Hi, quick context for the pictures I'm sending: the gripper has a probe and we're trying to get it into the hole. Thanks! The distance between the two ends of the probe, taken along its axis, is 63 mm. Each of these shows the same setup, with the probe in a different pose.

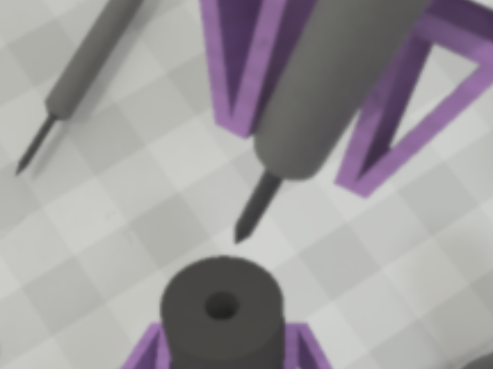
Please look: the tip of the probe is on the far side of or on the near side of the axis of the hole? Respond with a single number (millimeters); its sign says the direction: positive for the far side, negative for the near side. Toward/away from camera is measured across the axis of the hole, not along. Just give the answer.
-1.8
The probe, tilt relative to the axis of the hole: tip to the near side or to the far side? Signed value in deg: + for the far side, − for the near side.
+11
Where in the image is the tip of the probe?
(235, 243)
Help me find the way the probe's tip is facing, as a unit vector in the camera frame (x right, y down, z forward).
[-0.32, 0.32, 0.89]

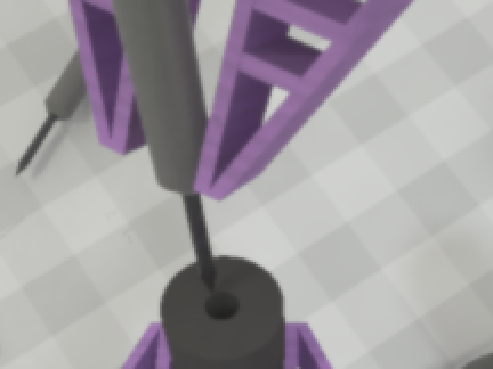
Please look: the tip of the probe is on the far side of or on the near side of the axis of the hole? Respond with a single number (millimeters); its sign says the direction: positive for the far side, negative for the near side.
+2.4
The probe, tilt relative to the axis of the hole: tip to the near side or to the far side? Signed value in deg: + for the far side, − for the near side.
-11
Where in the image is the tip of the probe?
(211, 292)
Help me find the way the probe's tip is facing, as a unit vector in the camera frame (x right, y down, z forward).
[0.07, 0.62, 0.78]

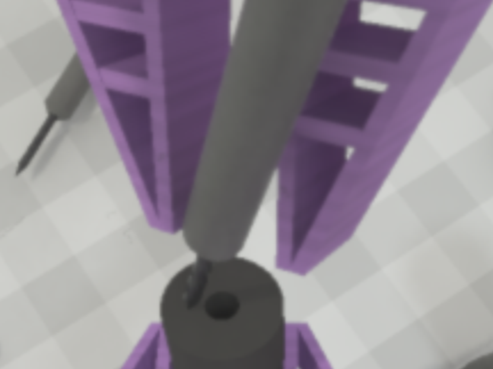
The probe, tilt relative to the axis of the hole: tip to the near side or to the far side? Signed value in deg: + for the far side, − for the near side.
+10
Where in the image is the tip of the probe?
(188, 308)
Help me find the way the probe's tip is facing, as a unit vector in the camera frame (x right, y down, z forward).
[-0.26, 0.36, 0.90]

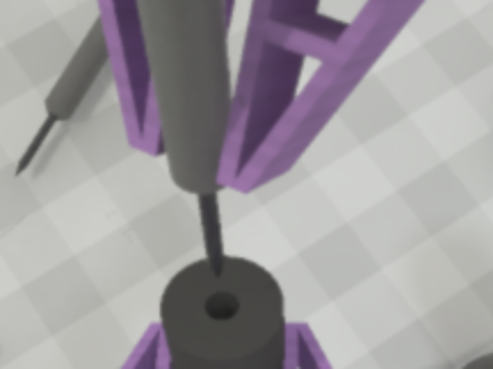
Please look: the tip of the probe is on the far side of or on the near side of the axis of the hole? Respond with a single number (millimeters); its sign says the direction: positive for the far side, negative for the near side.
0.0
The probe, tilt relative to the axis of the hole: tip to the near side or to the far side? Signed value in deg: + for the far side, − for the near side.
0
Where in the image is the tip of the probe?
(218, 277)
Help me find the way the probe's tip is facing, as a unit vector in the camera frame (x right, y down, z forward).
[0.00, 0.48, 0.88]

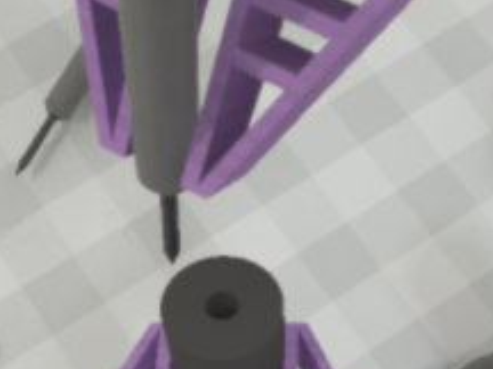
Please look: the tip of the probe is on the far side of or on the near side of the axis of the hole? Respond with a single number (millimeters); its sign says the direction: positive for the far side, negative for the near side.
+7.8
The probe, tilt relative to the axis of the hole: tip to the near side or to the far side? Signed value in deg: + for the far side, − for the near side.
+4
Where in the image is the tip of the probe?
(172, 264)
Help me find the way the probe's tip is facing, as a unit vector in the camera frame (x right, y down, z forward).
[-0.10, 0.43, 0.90]

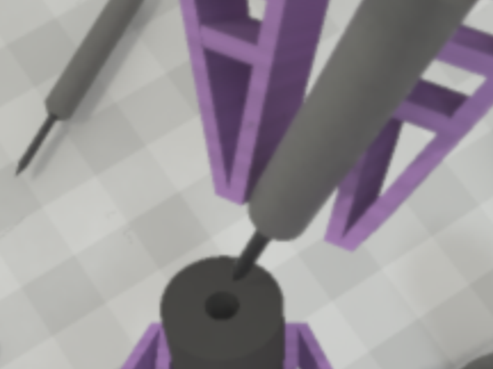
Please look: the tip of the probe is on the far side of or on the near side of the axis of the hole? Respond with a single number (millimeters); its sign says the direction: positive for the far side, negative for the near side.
+2.7
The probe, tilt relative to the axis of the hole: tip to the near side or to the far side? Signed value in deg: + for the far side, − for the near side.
+14
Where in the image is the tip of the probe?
(233, 280)
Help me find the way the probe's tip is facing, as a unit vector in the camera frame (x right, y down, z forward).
[-0.32, 0.28, 0.91]

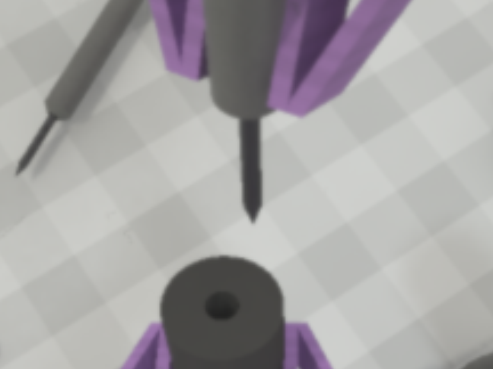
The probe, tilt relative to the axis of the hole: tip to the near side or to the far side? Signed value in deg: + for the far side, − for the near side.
+1
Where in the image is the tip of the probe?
(253, 223)
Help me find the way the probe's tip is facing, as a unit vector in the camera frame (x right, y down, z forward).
[-0.02, 0.47, 0.88]

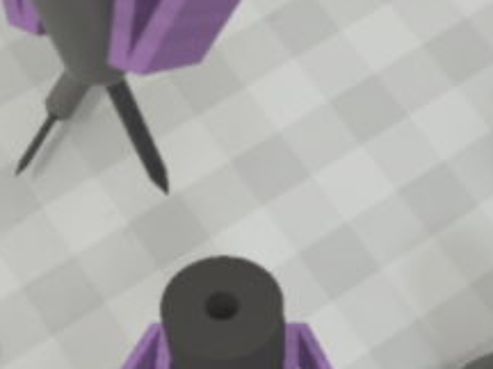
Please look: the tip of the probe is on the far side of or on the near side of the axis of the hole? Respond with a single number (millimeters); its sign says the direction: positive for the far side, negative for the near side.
+3.6
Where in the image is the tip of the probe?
(167, 194)
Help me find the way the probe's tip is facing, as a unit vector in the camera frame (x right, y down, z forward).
[0.17, 0.46, 0.87]
